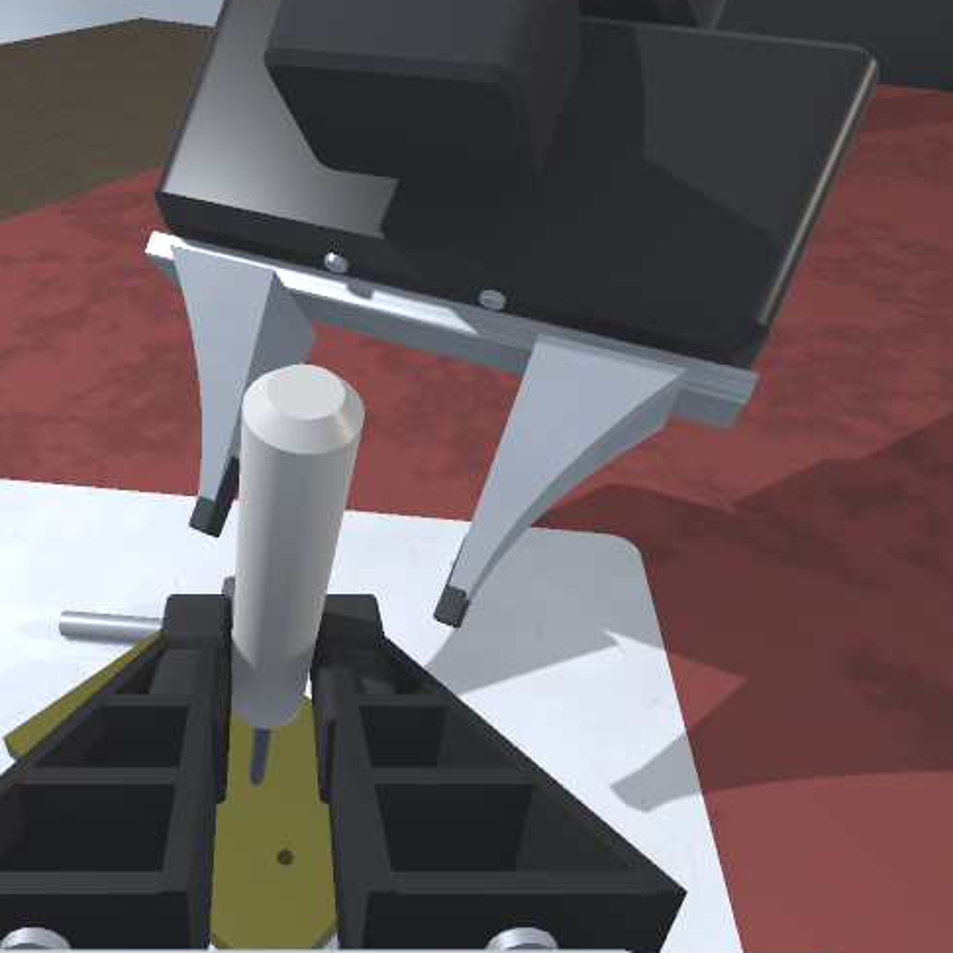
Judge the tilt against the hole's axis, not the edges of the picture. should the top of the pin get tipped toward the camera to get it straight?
no
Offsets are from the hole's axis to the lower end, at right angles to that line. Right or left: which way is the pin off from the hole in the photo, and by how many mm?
Left, 5.9 mm
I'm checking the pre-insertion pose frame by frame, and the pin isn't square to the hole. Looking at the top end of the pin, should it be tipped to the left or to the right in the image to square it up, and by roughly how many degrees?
To the left, about 4°
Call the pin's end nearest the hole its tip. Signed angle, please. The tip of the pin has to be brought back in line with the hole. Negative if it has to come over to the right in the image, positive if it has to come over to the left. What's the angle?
-4°
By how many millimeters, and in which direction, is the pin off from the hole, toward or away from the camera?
0.8 mm toward the camera
